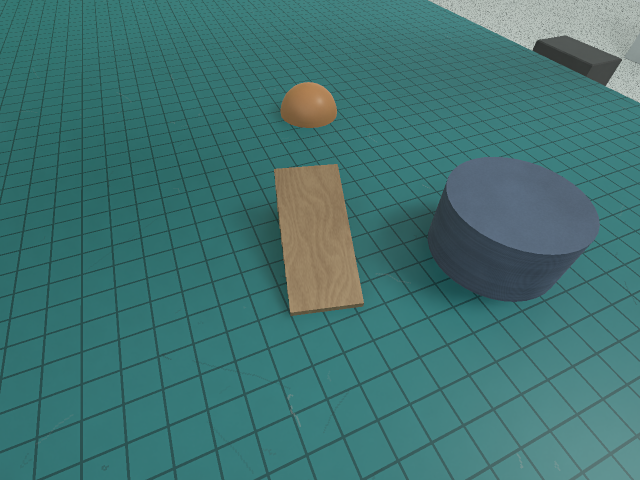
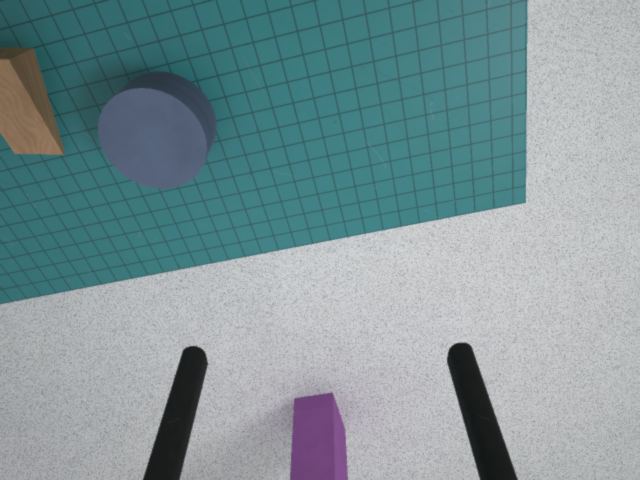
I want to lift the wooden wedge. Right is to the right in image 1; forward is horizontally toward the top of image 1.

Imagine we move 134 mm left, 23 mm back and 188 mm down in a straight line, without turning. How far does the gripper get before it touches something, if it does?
About 226 mm
